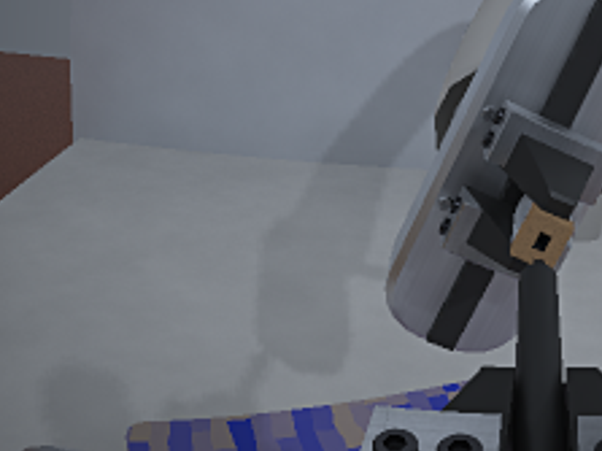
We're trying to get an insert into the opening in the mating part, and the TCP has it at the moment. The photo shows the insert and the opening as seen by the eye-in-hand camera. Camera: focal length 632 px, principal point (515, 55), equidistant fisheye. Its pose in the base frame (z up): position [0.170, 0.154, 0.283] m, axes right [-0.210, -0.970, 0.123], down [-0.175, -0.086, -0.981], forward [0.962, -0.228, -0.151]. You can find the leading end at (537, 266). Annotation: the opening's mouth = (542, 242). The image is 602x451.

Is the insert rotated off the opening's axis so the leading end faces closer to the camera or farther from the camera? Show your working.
If it were straight, the insert would be seen about 21° from end-on
It's seen about 30° from end-on
Its back end leans 30 - 21 = 9° farther from the camera, so its leading end points closer to the camera
Final answer: closer

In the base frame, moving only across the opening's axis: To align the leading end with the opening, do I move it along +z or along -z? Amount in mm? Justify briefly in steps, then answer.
Move right ≈ 1.2 mm, along [-0.24, -0.96, 0.15]
Move farther from the camera ≈ -2.9 mm, along [-0.15, -0.12, -0.98]
z: 1.2 × 0.15 + -2.9 × -0.98 = 3.0 mm
Final answer: 3.0 mm +z

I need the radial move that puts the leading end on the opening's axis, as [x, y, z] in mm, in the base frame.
[0.2, -0.8, 3.0]

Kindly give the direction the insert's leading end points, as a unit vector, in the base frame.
[0.97, -0.23, 0.04]

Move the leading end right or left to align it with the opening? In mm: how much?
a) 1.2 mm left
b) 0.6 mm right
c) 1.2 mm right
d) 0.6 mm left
c

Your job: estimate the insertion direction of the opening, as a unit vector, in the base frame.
[0.96, -0.26, -0.12]

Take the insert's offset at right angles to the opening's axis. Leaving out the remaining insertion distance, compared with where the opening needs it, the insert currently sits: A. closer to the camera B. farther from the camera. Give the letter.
B

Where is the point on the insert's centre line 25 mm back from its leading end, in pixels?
(538, 325)

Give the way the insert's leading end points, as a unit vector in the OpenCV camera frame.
[0.03, -0.19, 0.98]

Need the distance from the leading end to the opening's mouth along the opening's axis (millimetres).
10.1

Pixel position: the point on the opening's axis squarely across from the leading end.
(542, 255)

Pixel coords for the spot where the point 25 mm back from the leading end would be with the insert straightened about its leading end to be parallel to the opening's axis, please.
(537, 309)

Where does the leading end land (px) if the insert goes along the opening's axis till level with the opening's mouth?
(537, 252)

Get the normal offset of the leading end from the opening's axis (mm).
3.1
